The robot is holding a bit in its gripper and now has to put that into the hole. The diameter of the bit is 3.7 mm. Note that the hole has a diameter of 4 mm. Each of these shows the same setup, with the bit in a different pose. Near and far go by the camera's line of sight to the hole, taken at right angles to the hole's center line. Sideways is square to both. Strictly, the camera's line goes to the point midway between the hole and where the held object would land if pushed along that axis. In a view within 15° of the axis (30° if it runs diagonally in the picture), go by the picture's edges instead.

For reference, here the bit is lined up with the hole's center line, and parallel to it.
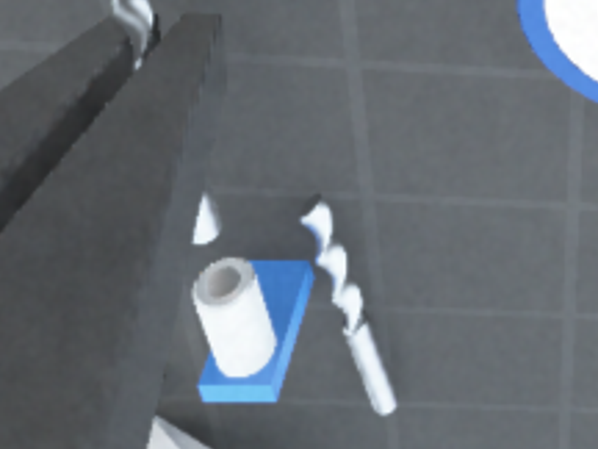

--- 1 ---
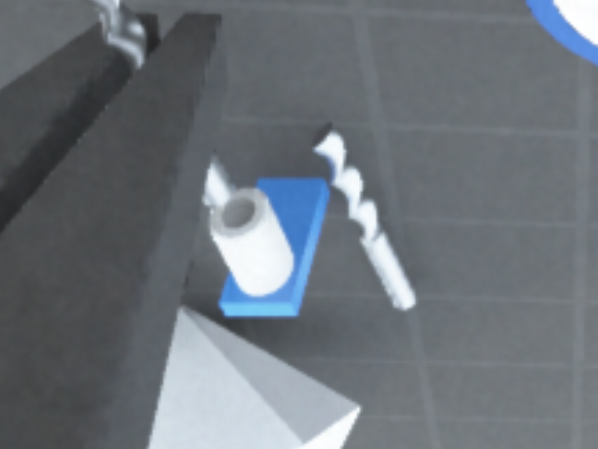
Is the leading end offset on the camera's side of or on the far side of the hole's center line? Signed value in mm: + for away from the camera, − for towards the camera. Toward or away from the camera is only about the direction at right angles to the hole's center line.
1.0
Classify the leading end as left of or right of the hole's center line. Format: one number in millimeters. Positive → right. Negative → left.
-0.8
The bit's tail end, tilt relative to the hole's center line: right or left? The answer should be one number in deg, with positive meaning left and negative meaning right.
2.0
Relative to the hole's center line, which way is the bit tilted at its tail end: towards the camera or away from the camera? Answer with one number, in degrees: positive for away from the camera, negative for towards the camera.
-3.3
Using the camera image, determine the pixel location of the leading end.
(219, 192)

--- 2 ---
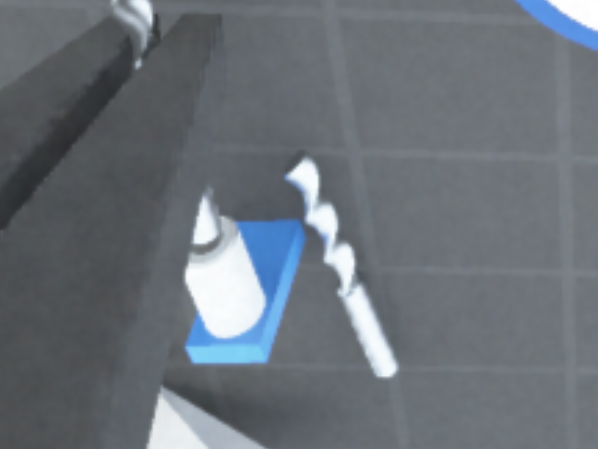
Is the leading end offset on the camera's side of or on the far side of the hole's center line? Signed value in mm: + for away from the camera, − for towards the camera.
-1.2
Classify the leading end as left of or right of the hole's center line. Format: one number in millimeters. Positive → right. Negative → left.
0.3
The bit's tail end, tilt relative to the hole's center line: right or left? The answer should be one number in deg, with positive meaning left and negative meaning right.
-1.8
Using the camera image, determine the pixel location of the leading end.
(205, 230)

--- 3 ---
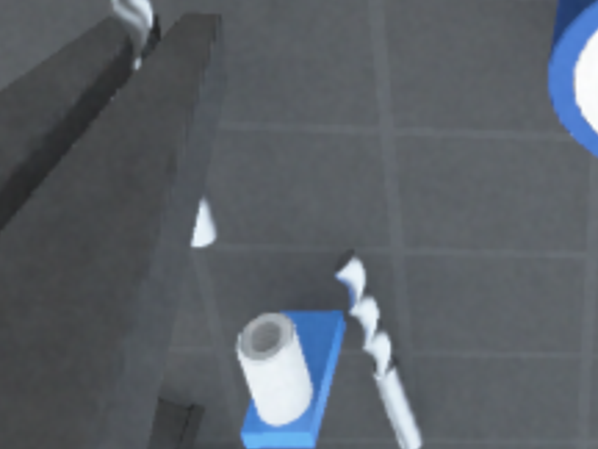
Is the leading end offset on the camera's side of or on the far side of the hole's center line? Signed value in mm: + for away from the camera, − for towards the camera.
-0.6
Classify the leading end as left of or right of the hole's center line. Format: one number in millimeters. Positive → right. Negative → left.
-2.8
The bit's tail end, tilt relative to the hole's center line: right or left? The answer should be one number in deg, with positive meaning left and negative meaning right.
-0.6
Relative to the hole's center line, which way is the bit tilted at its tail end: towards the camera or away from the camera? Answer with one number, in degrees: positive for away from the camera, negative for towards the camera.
0.8
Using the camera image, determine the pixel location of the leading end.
(203, 233)

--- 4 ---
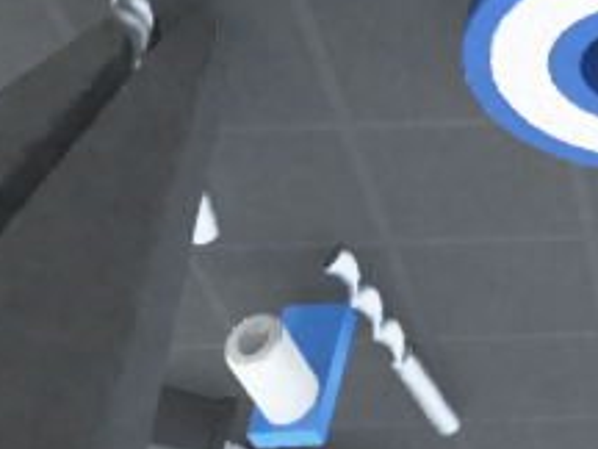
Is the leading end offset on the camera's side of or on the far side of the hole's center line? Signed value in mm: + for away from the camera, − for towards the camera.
1.8
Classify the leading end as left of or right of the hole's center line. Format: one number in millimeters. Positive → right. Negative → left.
2.1
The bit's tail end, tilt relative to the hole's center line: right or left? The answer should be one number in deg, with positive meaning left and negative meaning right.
-7.2
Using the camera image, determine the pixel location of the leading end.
(205, 230)

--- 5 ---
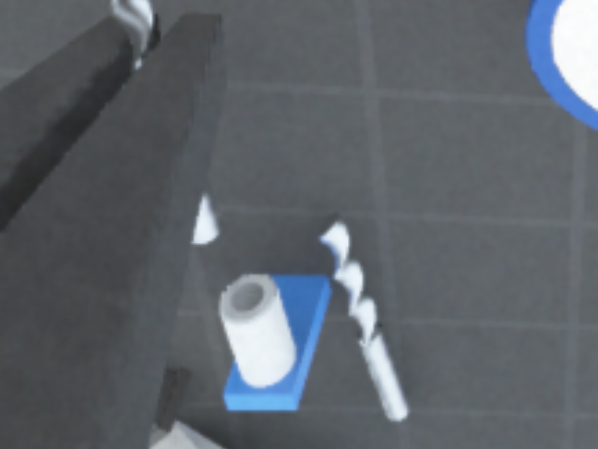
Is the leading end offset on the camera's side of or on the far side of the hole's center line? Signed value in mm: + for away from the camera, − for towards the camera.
-4.0
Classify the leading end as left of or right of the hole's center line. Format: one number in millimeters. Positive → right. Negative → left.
-2.0
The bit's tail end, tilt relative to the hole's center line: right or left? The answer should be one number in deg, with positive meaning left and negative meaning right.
0.0
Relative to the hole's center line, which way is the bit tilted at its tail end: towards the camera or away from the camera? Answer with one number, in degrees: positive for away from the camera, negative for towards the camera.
0.0
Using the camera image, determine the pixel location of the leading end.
(205, 230)

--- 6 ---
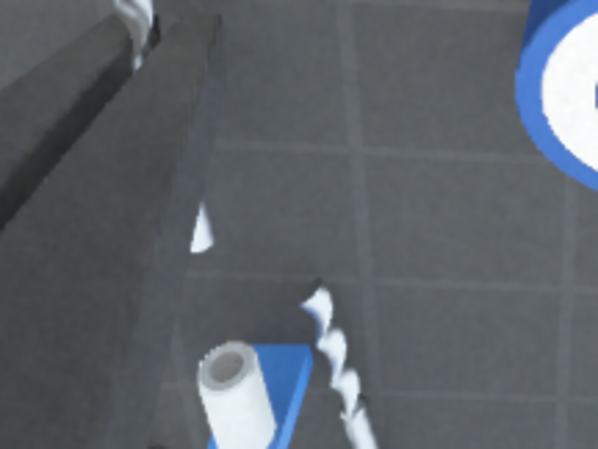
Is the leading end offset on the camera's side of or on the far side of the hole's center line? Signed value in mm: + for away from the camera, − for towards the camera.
0.2
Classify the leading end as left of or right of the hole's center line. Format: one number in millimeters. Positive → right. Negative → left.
1.1
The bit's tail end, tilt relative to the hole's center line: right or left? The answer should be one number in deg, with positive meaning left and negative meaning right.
0.0
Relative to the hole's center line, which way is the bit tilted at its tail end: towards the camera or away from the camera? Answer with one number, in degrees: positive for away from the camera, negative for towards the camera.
0.0
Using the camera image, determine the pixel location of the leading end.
(200, 239)

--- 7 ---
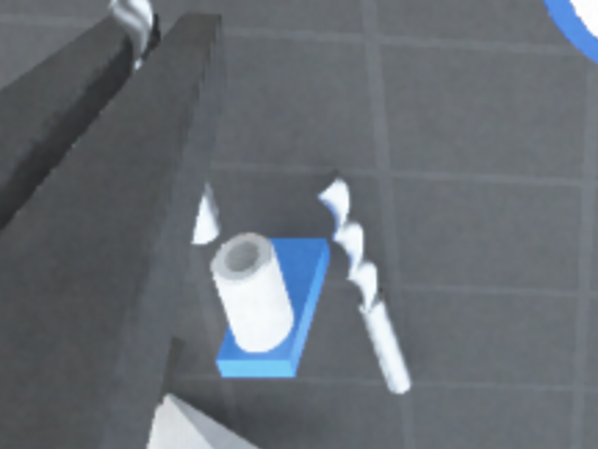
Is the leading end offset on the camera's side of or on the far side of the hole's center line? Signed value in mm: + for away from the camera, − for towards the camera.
-0.8
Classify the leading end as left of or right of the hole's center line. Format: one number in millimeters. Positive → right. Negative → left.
-2.8
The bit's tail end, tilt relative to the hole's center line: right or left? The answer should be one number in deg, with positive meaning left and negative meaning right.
0.0
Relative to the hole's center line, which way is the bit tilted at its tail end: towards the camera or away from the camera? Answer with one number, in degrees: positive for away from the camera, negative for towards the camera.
0.0
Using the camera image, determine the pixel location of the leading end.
(205, 230)
